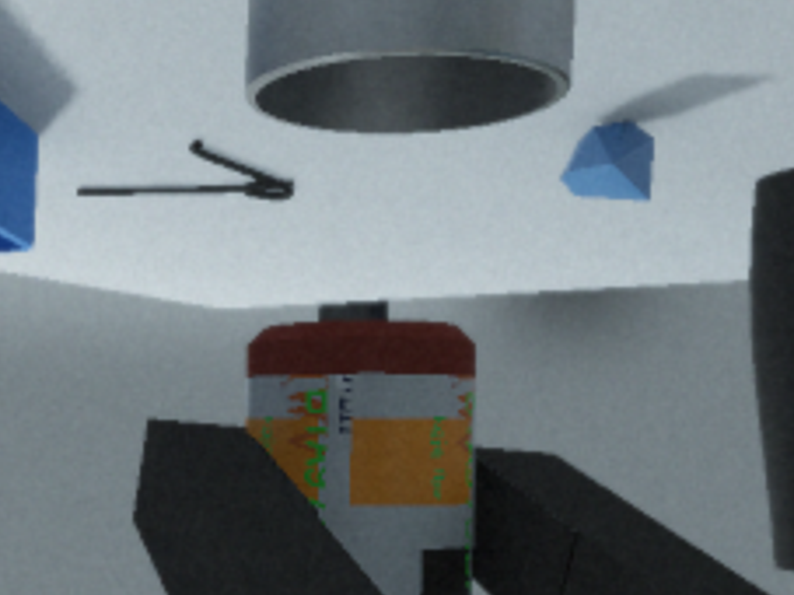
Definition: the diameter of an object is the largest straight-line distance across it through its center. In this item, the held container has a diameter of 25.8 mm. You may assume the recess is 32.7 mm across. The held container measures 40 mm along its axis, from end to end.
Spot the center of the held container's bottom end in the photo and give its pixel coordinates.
[358, 327]
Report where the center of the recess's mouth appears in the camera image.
[401, 98]
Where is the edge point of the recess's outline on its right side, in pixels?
[557, 93]
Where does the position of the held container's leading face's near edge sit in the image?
[357, 319]
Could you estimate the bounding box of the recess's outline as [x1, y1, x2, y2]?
[255, 55, 557, 132]
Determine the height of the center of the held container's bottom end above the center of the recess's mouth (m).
0.0258 m
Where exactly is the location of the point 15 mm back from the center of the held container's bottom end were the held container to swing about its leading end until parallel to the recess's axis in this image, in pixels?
[351, 455]
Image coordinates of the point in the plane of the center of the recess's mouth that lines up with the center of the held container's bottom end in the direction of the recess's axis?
[369, 108]
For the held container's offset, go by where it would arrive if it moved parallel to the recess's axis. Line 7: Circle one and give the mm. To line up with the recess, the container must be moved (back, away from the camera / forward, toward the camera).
Forward, toward the camera, 4.1 mm
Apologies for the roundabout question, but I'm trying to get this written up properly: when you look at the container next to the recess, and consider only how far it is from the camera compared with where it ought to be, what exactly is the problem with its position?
It's too far from the camera
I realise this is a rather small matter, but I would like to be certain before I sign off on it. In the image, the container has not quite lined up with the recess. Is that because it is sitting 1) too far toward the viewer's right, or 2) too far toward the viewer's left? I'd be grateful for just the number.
2
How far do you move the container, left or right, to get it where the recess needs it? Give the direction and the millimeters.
3.4 mm right
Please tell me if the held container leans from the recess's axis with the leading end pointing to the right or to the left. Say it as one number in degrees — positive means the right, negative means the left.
-2.2
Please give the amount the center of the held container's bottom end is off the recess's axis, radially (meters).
0.0054 m
